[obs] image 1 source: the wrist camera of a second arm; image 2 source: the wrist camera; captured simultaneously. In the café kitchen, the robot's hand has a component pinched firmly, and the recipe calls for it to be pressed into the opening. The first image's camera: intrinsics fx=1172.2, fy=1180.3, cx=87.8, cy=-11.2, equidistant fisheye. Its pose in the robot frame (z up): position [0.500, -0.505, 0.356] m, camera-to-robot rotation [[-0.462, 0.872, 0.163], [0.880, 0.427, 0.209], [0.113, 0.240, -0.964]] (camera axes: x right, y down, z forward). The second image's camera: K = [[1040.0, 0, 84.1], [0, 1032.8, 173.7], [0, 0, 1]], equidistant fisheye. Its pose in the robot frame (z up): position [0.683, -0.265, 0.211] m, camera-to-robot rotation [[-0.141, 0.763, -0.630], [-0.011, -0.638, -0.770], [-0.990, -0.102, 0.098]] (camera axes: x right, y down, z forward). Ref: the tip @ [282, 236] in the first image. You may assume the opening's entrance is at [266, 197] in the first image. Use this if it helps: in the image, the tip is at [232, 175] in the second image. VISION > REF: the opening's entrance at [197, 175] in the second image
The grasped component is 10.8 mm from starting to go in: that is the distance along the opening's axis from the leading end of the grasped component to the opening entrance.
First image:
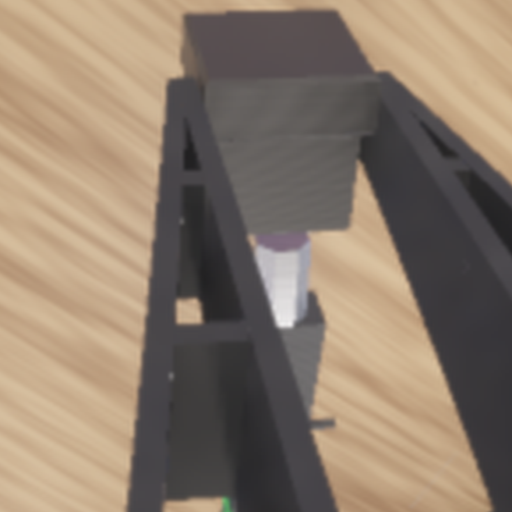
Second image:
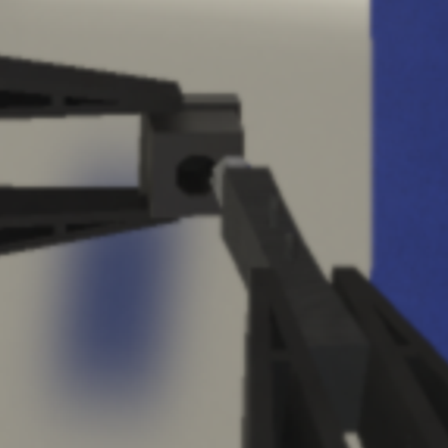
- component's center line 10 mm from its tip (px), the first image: [278, 288]
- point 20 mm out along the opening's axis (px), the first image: [256, 309]
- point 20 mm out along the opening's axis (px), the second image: [208, 213]
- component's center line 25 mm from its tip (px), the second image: [254, 222]
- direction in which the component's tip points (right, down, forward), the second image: [-0.03, -0.34, 0.94]
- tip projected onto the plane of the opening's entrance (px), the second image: [225, 157]
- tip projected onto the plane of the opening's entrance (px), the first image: [287, 174]

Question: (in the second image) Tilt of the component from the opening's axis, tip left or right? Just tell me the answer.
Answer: left

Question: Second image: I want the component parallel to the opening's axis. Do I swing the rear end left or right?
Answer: left

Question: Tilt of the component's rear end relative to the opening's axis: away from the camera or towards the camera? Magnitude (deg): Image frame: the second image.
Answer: 1.5° towards

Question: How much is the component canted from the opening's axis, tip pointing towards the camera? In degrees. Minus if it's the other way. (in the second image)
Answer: -1.5

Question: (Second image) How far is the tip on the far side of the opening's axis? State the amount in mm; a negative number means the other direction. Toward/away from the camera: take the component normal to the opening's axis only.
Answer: -2.1

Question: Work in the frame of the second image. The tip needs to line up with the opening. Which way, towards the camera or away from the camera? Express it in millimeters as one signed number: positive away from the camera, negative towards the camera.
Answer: 2.1

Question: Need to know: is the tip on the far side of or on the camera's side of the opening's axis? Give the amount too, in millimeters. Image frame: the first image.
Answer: 6.6 mm to the far side

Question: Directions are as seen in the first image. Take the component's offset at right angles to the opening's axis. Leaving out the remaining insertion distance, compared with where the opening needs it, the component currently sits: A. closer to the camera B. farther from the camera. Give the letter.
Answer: B
